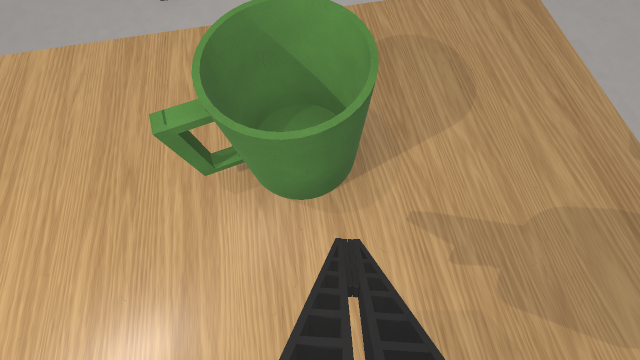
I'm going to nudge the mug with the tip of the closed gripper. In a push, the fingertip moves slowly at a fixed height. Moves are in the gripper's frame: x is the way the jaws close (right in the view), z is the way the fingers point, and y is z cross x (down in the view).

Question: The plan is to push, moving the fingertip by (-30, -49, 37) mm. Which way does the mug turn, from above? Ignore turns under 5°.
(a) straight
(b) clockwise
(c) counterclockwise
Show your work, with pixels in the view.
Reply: The push goes from (347, 243) to (296, 128).
In the view, it goes mostly up.
The center of mass is at (288, 124). Projected to the push's height, it's at (284, 109).
The push's line passes through the center of mass.
Pushing up, through the center of mass, slides it with almost no turn.
Answer: a
